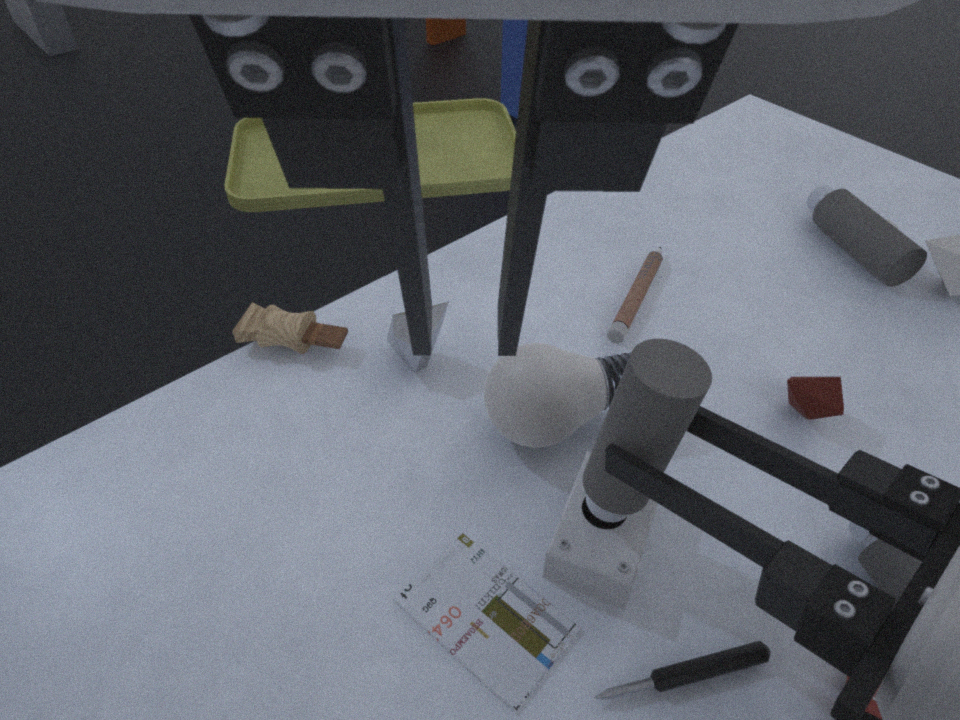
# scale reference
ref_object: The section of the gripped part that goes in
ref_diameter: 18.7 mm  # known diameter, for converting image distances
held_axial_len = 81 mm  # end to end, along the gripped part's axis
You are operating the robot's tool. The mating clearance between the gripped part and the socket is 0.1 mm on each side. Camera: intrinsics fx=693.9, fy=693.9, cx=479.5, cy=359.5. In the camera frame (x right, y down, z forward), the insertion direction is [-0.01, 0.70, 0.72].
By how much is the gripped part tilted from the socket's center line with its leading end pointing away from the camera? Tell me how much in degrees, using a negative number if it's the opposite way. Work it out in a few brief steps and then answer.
If it were straight, the gripped part would be seen about 34° from end-on
It's seen about 38° from end-on
Its back end leans 38 - 34 = 4° further from the camera, so its leading end points nearer to the camera
So: -4

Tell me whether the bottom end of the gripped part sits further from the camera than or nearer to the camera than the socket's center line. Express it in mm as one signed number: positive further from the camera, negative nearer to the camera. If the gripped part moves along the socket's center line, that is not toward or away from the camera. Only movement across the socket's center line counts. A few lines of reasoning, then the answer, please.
Leading end at (607, 503), socket at (604, 509)
Gap along the axis ≈ 2.5 mm
Pushed straight in, it lands at (606, 506)
Its miss has a component of 3.1 px further from the camera
Scale that way ≈ 2.03 px/mm
Offset = 3.1 / 2.03 = 1.5 mm
So: 1.5

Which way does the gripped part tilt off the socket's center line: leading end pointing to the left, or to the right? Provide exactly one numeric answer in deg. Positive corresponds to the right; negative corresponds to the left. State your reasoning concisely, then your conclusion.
Leading end at (607, 503)
50 mm back along its center line: (643, 427)
If it were straight, that would be at (626, 428)
The difference has a component of 16.0 px to the right
At about 2.83 px/mm, that's 16.0 / 2.83 = 5.7 mm
Its back end leans asin(5.7 / 50) = 7° that way, so its leading end points to the left
So: -7

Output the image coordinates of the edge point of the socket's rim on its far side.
(609, 491)

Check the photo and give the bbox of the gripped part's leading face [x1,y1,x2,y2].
[586, 485, 628, 522]

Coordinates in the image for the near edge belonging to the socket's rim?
(599, 528)

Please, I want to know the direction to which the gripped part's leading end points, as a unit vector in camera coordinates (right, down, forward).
[-0.13, 0.70, 0.70]

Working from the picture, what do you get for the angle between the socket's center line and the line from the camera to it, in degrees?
33°

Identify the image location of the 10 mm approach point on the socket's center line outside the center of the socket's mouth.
(607, 495)
